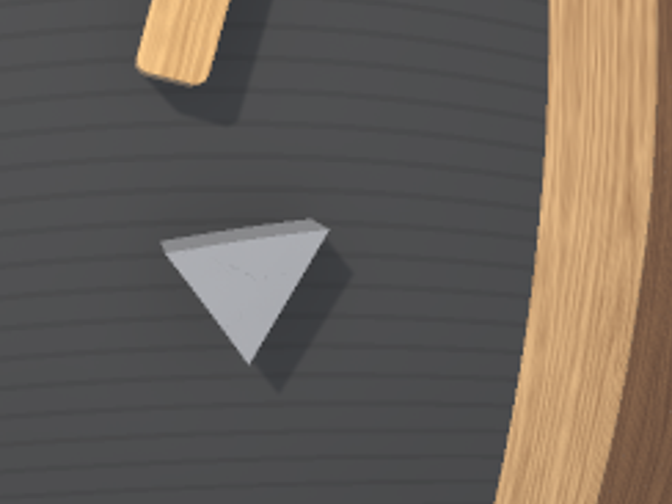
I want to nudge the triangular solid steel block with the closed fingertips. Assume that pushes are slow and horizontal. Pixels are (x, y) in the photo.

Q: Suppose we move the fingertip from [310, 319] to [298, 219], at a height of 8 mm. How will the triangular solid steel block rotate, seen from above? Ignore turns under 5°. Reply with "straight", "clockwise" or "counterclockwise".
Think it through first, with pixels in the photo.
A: In the photo, it goes mostly up.
The center of mass is at [242, 275].
The push's line passes right of the center of mass.
Pushing up, right of the center of mass, turns it counterclockwise.
Answer: counterclockwise
